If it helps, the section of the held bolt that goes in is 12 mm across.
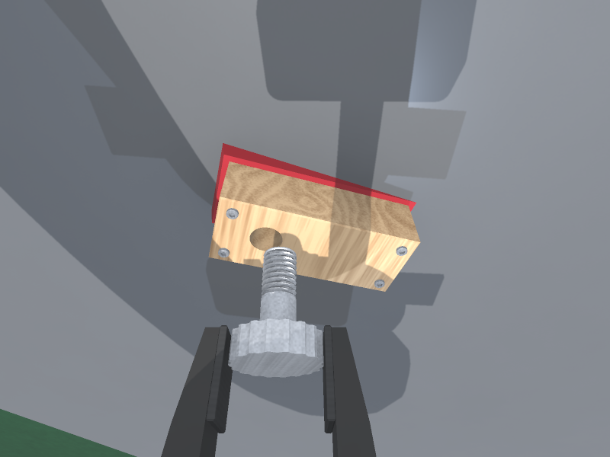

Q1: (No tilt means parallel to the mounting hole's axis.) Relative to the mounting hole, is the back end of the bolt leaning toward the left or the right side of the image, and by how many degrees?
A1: Toward the right side, 2 degrees
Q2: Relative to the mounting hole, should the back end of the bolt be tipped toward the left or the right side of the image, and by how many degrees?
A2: Toward the left side, 2 degrees
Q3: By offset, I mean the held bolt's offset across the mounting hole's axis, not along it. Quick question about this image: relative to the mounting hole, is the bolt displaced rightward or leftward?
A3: It's displaced rightward.
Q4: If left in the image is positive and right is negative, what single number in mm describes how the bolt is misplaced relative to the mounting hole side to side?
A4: -6 mm
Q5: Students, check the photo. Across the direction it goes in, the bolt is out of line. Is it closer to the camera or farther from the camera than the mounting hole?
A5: Closer
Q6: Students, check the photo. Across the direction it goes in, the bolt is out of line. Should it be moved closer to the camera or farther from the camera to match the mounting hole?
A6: Farther
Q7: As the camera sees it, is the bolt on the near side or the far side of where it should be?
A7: the near side
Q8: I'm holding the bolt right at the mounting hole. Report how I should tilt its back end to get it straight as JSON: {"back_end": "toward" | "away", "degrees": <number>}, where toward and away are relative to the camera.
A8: {"back_end": "toward", "degrees": 13}
